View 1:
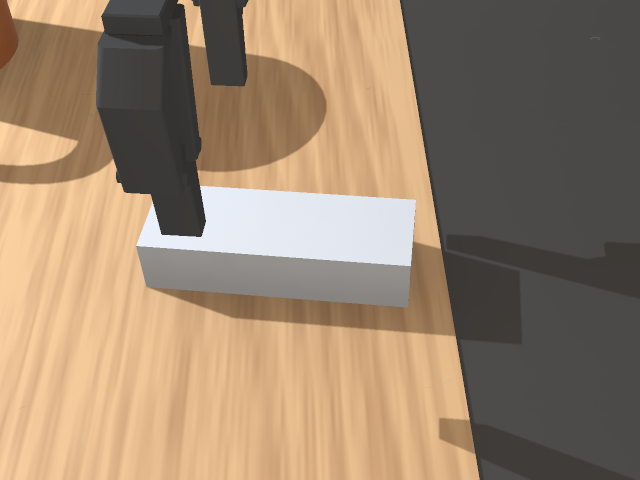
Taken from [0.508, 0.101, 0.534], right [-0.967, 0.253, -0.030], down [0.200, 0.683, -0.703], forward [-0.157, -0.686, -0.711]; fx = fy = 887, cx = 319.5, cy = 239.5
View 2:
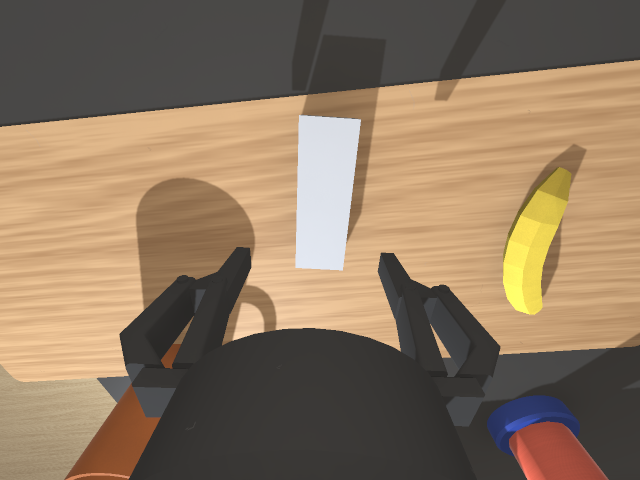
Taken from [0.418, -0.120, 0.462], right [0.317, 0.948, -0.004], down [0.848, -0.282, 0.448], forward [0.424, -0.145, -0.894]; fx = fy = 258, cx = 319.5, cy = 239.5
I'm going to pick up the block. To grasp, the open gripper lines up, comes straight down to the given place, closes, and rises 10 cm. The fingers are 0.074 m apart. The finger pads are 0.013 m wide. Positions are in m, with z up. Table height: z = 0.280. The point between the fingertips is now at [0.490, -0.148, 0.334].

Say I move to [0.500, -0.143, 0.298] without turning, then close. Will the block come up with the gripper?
Yes
